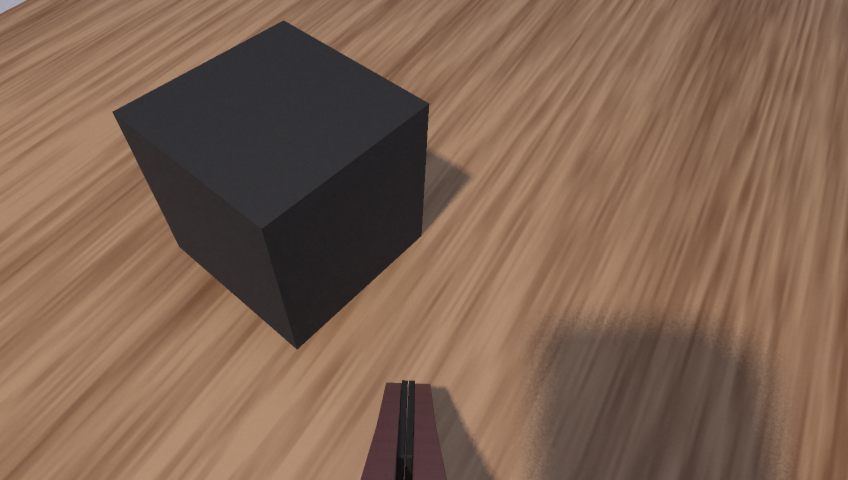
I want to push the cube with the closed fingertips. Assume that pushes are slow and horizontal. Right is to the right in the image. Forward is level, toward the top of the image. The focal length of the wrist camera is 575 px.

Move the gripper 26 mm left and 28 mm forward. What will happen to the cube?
It slides, and turns clockwise by about 10° (seen from above).

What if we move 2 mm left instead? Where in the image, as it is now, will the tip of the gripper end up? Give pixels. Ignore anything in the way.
(395, 401)

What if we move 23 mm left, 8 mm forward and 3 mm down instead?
(303, 370)

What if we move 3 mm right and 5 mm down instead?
(419, 410)

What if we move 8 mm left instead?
(368, 400)
